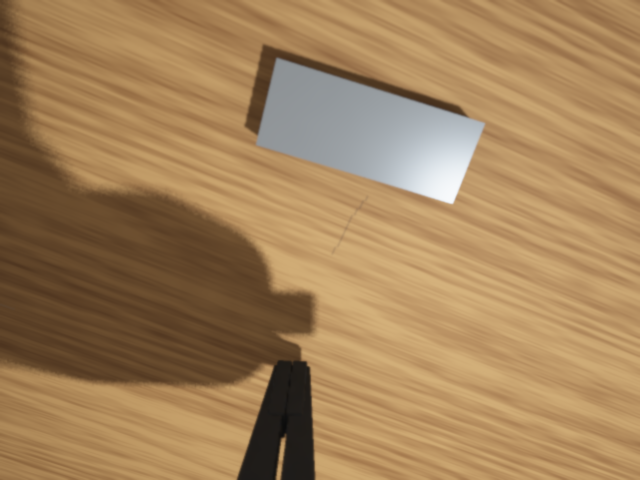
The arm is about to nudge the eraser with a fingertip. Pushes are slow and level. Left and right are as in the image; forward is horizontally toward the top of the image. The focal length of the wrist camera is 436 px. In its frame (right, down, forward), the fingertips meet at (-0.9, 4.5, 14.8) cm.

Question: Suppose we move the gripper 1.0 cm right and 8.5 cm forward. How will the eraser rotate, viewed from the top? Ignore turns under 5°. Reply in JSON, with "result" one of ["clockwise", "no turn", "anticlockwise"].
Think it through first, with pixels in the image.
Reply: The push goes from (292, 371) to (323, 108).
In the image, it goes mostly up.
The center of mass is at (367, 131).
The push's line passes left of the center of mass.
Pushing up, left of the center of mass, turns it clockwise.
Answer: {"result": "clockwise"}

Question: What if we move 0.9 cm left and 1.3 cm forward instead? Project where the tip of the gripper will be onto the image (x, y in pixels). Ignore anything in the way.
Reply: (265, 338)

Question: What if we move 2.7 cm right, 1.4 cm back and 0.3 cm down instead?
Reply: (370, 398)

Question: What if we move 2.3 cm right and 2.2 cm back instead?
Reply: (358, 423)

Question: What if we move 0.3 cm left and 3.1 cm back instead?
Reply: (285, 443)

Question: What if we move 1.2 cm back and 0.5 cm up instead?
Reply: (291, 410)
